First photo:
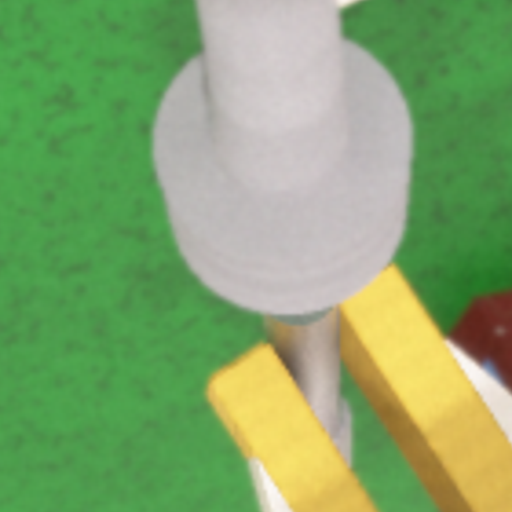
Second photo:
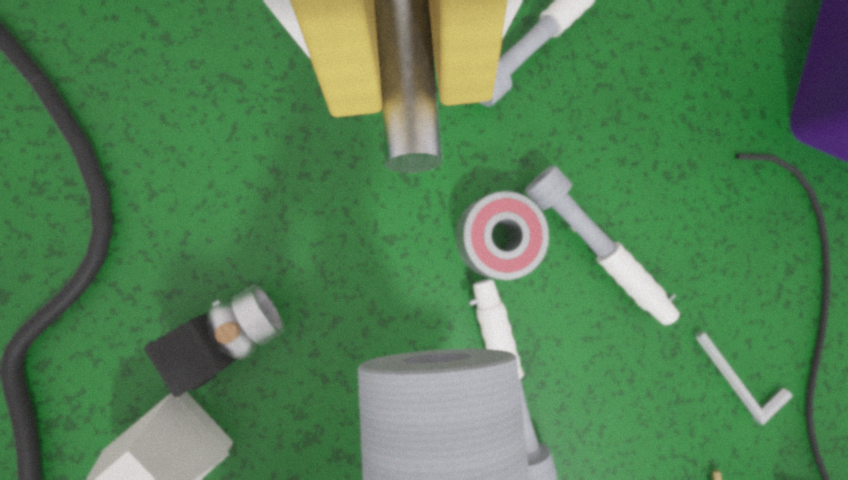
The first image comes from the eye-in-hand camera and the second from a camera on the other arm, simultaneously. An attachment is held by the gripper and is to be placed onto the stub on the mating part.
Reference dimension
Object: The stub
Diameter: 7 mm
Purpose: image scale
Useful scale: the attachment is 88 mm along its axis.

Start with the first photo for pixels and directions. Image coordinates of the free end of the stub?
(298, 287)
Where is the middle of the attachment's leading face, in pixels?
(288, 204)
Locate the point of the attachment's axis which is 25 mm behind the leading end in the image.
(271, 33)
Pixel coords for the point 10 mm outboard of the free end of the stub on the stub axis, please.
(294, 245)
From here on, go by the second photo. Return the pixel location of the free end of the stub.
(413, 163)
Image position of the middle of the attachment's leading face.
(436, 358)
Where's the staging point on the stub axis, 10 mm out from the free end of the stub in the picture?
(419, 244)
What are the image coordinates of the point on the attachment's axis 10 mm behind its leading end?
(444, 455)
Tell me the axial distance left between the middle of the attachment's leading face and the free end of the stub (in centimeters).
2.28 cm
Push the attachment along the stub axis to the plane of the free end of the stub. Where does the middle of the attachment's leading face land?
(421, 158)
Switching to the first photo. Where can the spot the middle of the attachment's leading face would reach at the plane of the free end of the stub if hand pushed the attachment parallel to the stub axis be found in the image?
(298, 307)
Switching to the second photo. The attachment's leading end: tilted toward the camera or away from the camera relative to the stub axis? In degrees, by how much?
0°
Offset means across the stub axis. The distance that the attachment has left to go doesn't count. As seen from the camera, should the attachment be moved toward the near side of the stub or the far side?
far
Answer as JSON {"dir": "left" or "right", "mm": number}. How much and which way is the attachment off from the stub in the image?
{"dir": "right", "mm": 1.0}
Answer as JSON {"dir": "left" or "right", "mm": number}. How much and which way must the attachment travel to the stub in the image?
{"dir": "left", "mm": 1.0}
